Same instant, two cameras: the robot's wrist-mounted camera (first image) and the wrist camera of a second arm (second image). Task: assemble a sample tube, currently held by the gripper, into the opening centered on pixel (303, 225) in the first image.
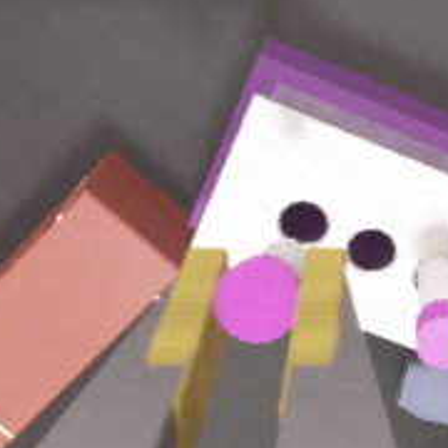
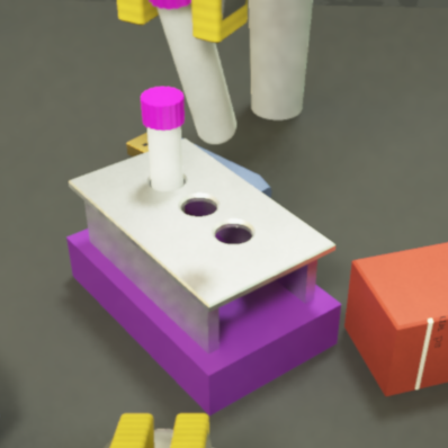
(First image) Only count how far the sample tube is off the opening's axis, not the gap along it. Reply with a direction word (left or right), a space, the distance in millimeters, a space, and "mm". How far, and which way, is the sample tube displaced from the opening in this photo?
left 2 mm
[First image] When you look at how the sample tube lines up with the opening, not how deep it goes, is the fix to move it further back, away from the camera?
Yes
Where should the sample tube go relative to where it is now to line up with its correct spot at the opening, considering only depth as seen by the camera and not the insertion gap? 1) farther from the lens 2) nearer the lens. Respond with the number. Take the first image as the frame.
1
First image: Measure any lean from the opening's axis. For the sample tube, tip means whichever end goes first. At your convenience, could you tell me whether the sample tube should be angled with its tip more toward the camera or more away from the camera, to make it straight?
Toward
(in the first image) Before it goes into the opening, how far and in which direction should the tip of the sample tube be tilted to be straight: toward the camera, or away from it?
21° toward the camera
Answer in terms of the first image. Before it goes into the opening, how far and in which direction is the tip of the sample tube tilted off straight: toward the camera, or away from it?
21° away from the camera
